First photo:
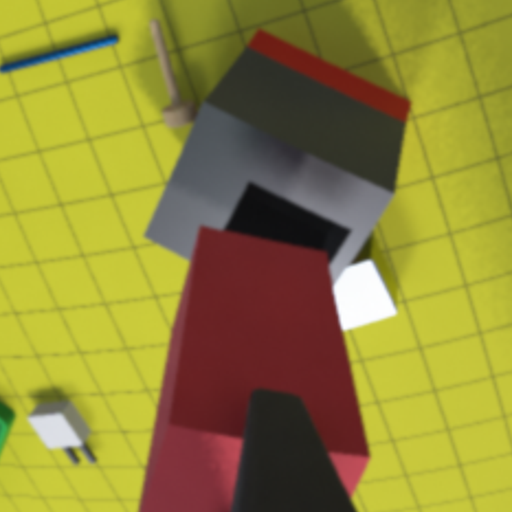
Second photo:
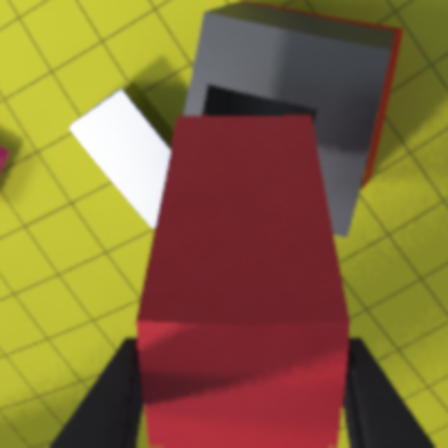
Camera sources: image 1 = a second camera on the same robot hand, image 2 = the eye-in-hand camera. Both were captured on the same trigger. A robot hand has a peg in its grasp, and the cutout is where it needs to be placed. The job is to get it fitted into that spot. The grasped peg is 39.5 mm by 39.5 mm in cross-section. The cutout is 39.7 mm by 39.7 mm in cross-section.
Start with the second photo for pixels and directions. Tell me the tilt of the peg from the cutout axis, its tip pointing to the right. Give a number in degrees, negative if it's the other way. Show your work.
Tip at [244, 172]
50 mm back along its center line: [243, 267]
If it were straight, that would be at [197, 228]
The difference has a component of 43.9 px to the right
At about 4.0 px/mm, that's 43.9 / 4.0 = 11.0 mm
Its rear end leans asin(11.0 / 50) = 13° that way, so its tip points to the left
Answer: -13

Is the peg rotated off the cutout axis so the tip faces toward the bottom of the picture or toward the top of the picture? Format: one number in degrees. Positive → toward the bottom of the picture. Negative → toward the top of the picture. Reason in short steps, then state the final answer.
Tip at [244, 172]
50 mm back along its center line: [243, 267]
If it were straight, that would be at [197, 228]
The difference has a component of 38.5 px toward the bottom of the picture
At about 3.54 px/mm, that's 38.5 / 3.54 = 10.9 mm
Its rear end leans asin(10.9 / 50) = 13° that way, so its tip points toward the top of the picture
Answer: -13

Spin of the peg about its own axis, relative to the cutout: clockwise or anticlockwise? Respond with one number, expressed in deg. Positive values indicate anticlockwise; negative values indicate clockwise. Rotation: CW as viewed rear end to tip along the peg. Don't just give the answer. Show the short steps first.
Across its tip, its midline runs from [179, 171] to [309, 171]
Matched to the cutout, that would run from [179, 162] to [308, 180]
So it's rolled about 10° anticlockwise
Answer: 10

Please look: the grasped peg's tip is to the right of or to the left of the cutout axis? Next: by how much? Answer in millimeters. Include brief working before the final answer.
Tip at [244, 172], cutout at [251, 148]
Gap along the axis ≈ 36.4 mm
Pushed straight in, it lands at [268, 142]
Its miss has a component of 17.0 px to the right
Scale that way ≈ 2.8 px/mm
Offset = 17.0 / 2.8 = 6.1 mm
Answer: right, 6.1 mm

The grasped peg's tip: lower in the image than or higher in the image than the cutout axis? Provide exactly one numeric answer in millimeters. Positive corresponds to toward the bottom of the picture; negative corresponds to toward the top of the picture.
-2.5

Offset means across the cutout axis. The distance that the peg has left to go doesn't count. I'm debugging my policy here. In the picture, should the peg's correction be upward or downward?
Downward
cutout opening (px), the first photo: [278, 245]
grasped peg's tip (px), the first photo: [247, 292]
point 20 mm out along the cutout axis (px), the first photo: [264, 278]
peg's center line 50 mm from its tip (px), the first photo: [246, 386]
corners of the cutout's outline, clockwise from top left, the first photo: [248, 180], [352, 230], [305, 303], [208, 256]
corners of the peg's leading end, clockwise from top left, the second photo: [177, 115], [311, 115], [307, 223], [181, 223]
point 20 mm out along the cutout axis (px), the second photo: [237, 164]
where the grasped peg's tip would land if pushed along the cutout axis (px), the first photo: [274, 230]
